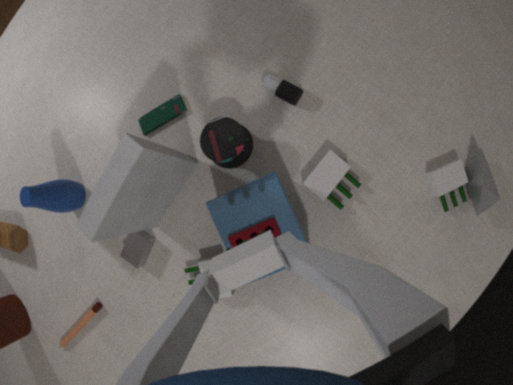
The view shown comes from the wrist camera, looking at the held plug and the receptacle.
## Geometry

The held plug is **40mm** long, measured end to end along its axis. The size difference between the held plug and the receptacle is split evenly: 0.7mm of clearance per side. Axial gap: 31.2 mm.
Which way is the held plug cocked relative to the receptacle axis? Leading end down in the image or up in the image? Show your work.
Leading end at (245, 243)
30 mm back along its center line: (246, 262)
If it were straight, that would be at (236, 253)
The difference has a component of 9.5 px down in the image
At about 1.84 px/mm, that's 9.5 / 1.84 = 5.2 mm
Its back end leans asin(5.2 / 30) = 10° that way, so its leading end points up in the image
=> up

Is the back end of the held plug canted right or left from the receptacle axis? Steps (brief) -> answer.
Leading end at (245, 243)
30 mm back along its center line: (246, 262)
If it were straight, that would be at (236, 253)
The difference has a component of 9.8 px right
At about 1.87 px/mm, that's 9.8 / 1.87 = 5.2 mm
Its back end leans asin(5.2 / 30) = 10° that way, so its leading end points left
=> right
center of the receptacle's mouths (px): (254, 236)
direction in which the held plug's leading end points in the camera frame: [-0.03, -0.19, 0.98]
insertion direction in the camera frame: [0.14, -0.01, 0.99]
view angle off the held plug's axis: 20°
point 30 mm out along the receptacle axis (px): (247, 243)
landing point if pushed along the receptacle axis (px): (253, 235)
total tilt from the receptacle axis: 14°
